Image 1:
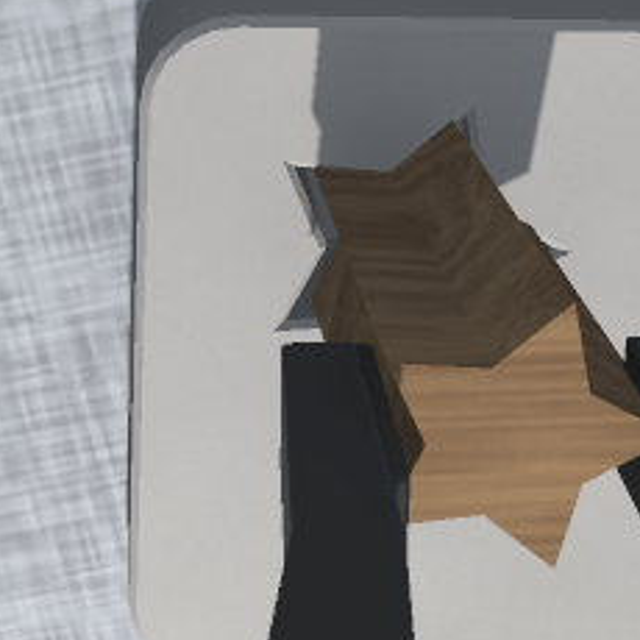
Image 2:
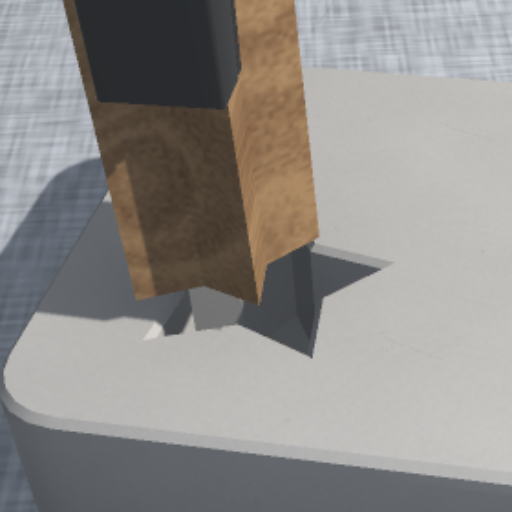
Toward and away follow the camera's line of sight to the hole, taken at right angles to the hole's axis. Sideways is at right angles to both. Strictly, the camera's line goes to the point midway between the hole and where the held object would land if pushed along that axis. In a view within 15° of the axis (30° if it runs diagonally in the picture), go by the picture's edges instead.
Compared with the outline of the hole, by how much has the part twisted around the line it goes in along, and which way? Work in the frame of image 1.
Anticlockwise, 3°.
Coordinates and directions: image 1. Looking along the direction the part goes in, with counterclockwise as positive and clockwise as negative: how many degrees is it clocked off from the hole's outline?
3°
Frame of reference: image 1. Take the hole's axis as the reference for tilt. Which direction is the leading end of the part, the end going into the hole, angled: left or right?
left
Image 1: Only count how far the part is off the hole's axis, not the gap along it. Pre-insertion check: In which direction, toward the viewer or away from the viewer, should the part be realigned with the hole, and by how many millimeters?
Away from the viewer, 4.9 mm
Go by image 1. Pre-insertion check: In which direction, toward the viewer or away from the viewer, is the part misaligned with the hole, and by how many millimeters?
Toward the viewer, 4.9 mm
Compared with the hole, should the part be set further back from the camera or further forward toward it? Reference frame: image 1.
Further back
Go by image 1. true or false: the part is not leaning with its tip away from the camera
false
